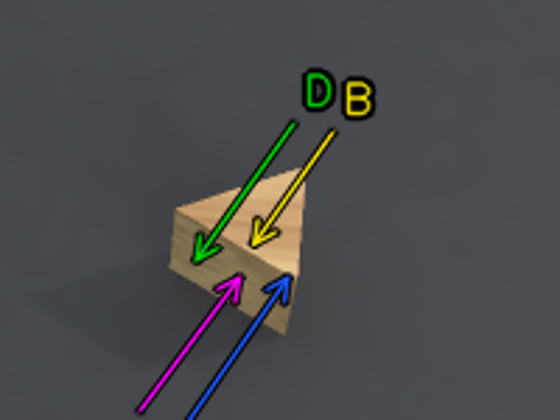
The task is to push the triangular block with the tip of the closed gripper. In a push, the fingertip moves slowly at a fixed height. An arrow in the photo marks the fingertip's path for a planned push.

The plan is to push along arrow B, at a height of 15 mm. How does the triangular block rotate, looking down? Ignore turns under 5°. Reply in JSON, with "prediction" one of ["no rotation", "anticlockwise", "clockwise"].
{"prediction": "clockwise"}
